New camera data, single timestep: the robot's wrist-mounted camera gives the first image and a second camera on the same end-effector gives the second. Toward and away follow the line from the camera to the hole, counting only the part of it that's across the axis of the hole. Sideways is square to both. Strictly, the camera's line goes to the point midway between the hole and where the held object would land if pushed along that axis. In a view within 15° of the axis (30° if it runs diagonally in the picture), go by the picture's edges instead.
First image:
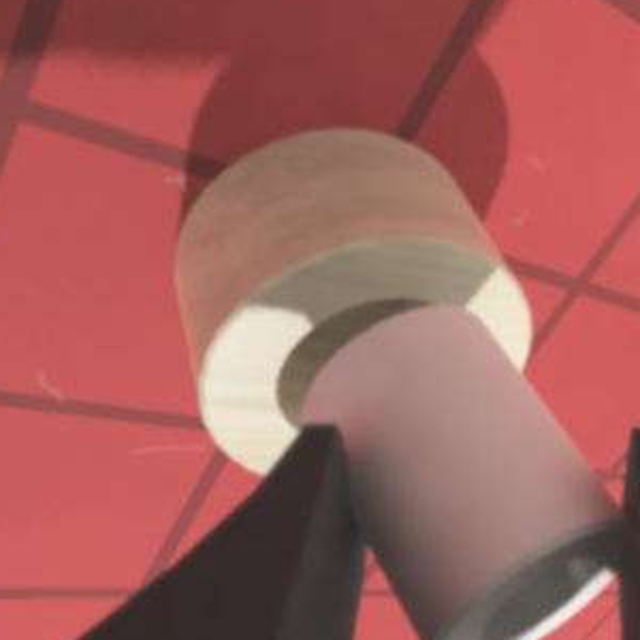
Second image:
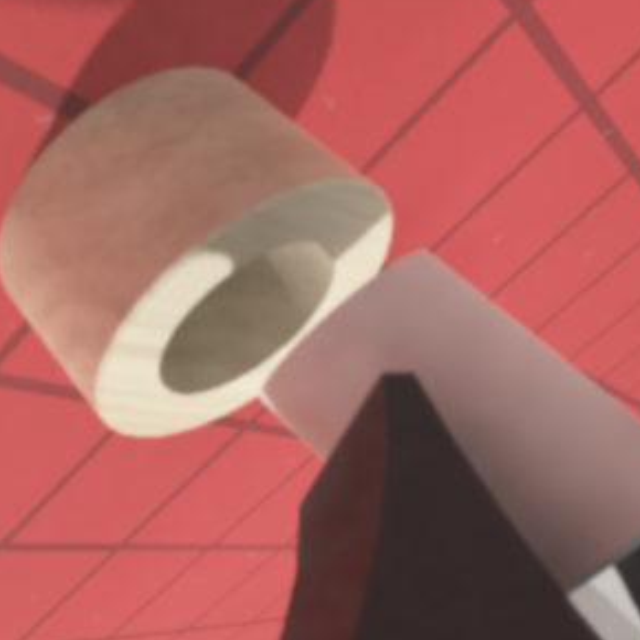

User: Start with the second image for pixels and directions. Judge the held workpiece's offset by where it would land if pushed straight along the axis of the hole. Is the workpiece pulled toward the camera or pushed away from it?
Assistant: pulled
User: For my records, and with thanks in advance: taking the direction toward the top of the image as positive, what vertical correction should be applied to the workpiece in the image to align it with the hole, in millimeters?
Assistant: -5 mm
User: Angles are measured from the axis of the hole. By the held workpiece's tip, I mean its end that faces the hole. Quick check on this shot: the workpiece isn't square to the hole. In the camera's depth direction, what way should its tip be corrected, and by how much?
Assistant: Away from the camera, 12°
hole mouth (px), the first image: [378, 376]
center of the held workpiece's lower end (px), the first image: [400, 381]
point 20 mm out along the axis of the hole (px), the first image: [444, 541]
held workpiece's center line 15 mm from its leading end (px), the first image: [488, 519]
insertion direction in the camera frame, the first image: [-0.40, -0.65, 0.65]
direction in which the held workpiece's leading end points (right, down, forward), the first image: [-0.53, -0.68, 0.50]
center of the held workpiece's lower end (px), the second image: [342, 328]
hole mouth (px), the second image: [247, 323]
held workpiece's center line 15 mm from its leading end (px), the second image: [502, 471]
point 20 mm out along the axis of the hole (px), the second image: [413, 494]
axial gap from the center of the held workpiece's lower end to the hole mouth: 8 mm
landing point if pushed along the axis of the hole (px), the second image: [276, 267]
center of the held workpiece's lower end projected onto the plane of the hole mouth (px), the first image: [376, 322]
